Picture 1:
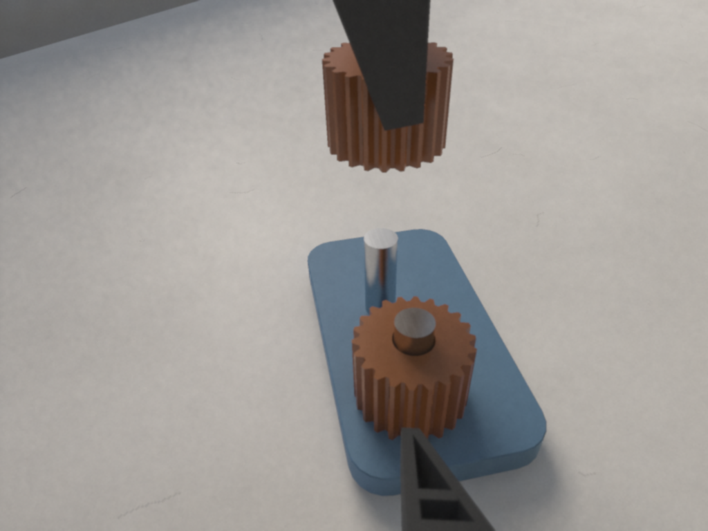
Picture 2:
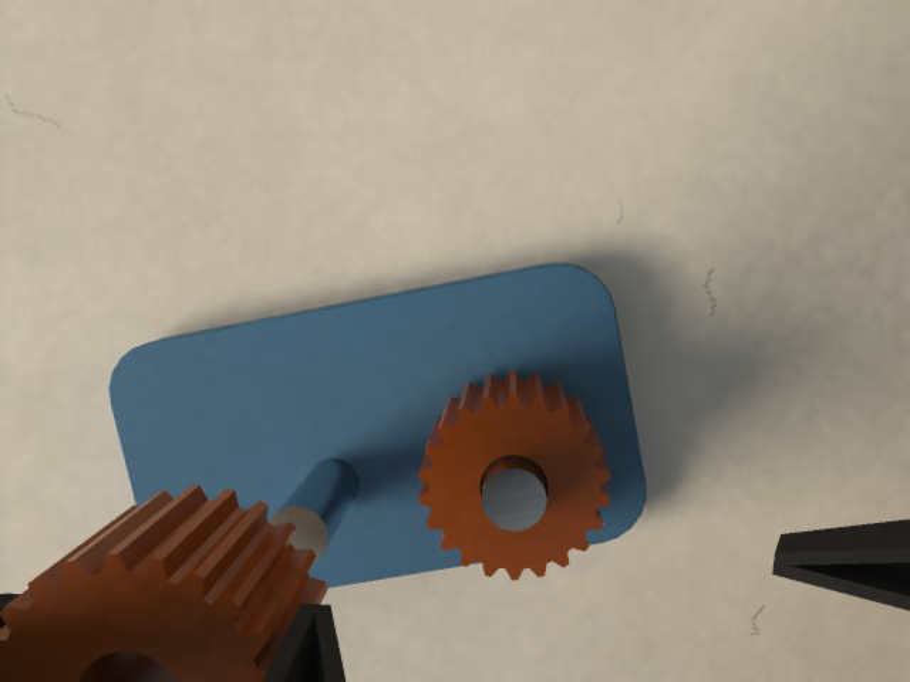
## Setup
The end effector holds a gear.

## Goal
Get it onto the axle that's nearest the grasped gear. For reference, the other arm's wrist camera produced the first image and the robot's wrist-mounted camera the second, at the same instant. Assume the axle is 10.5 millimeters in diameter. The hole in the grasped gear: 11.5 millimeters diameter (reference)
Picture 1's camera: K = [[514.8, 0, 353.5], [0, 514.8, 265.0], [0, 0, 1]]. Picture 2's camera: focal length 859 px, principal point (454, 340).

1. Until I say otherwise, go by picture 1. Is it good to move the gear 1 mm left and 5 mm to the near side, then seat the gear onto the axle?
Yes. It's already straight, so go ahead.
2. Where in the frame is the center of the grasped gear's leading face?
(386, 142)
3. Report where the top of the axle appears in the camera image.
(380, 238)
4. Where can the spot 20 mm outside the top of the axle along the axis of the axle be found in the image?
(381, 181)
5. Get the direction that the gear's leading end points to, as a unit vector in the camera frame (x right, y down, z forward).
[0.03, 0.76, 0.64]
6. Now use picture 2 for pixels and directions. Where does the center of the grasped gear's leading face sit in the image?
(207, 605)
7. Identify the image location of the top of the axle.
(296, 537)
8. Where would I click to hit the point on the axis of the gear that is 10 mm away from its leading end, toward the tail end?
(178, 641)
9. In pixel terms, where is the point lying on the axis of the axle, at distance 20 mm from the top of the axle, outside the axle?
(262, 587)
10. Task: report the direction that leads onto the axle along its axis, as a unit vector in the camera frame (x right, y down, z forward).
[0.06, -0.13, 0.99]
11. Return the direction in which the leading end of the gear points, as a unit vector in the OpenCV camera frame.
[0.06, -0.13, 0.99]
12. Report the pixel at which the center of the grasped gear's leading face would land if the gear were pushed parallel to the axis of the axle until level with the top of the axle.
(269, 527)
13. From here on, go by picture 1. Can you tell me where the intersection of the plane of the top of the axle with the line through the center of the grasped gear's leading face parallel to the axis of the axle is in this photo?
(385, 229)
